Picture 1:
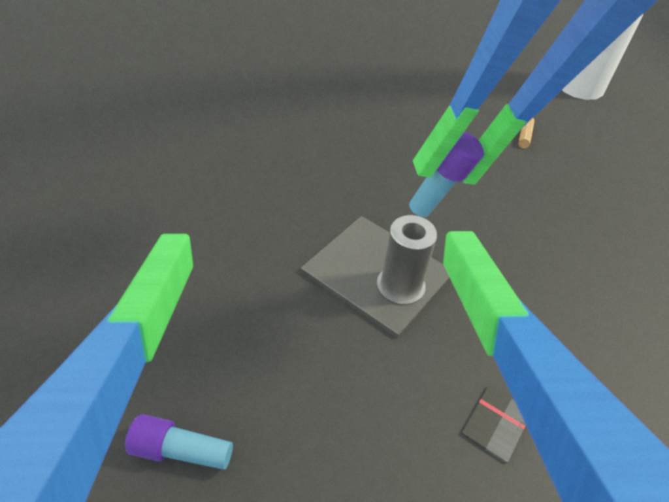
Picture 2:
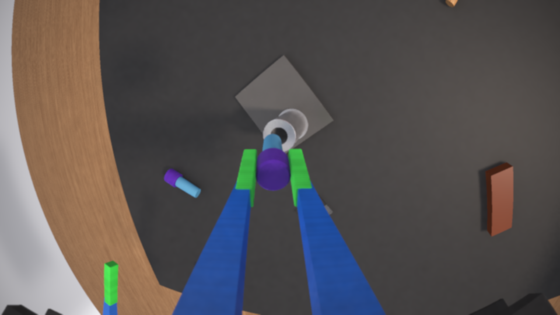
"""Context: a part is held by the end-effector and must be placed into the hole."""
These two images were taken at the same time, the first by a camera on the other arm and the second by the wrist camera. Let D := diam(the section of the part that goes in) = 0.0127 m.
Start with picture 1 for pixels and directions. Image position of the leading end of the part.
[419, 208]
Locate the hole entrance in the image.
[413, 231]
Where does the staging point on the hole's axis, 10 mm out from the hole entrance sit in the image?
[417, 217]
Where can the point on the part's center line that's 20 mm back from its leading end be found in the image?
[439, 181]
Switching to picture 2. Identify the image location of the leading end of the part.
[272, 142]
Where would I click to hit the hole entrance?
[278, 136]
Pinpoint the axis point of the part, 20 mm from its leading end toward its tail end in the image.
[272, 155]
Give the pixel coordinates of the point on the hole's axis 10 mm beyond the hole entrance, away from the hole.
[275, 139]
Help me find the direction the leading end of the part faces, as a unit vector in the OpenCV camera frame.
[-0.04, -0.44, 0.90]
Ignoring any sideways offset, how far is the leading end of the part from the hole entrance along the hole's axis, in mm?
16.8 mm
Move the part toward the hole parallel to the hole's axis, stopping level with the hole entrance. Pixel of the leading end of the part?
[279, 136]
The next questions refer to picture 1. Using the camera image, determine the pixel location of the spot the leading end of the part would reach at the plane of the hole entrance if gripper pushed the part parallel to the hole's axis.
[414, 231]
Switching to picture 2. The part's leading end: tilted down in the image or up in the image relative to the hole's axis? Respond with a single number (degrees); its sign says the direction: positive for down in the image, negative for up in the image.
-7
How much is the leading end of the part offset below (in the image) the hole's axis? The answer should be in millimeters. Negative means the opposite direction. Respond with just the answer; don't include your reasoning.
+0.1
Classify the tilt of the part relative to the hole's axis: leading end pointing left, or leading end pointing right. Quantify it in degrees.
17° left
